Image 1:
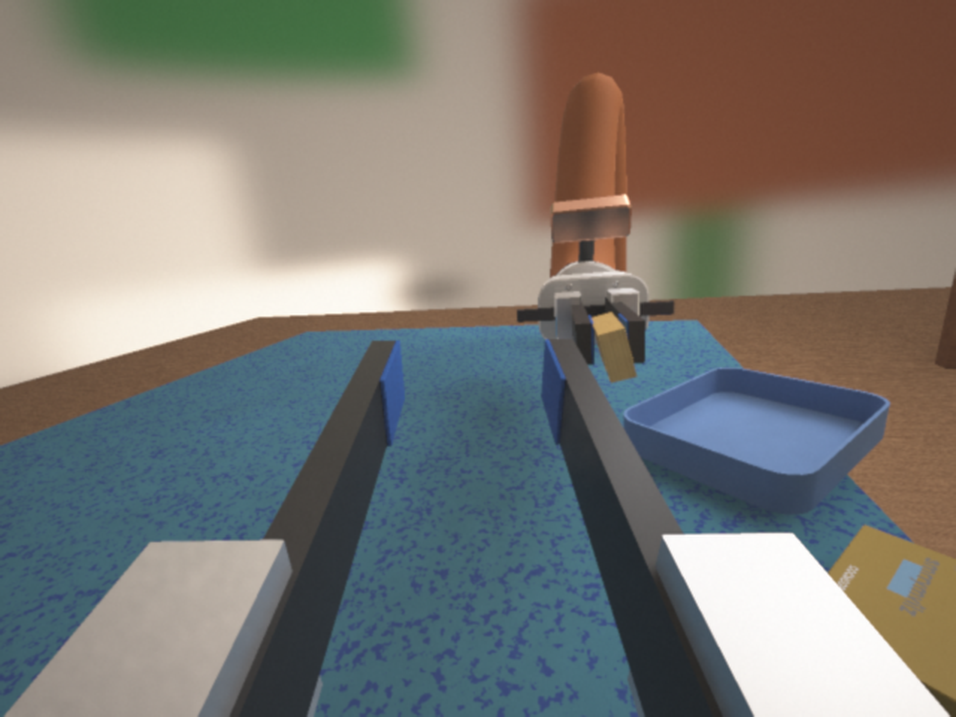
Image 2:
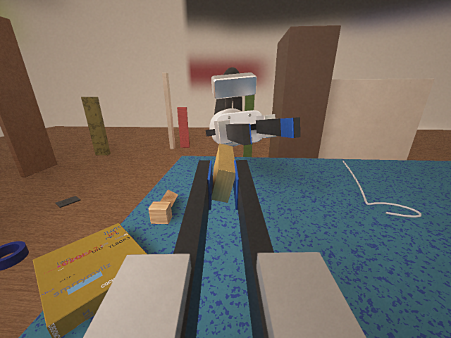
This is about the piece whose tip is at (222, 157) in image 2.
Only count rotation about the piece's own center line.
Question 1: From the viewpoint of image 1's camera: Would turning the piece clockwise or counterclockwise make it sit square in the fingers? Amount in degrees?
13 deg clockwise

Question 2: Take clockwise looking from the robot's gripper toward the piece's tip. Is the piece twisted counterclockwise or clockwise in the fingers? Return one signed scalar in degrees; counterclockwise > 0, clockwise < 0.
-13

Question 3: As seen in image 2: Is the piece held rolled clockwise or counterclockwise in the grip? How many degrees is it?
13 deg clockwise

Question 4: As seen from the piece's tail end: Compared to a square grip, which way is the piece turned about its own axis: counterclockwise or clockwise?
clockwise

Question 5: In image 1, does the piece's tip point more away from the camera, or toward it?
toward
